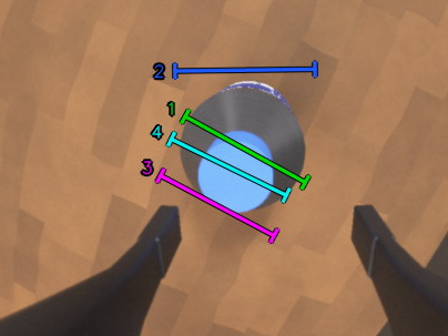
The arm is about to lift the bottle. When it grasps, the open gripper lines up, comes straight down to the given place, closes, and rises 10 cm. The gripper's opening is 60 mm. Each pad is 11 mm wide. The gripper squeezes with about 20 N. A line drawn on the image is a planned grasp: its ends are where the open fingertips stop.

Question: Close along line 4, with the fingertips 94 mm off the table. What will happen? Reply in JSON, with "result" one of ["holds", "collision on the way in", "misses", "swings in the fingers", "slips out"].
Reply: {"result": "holds"}
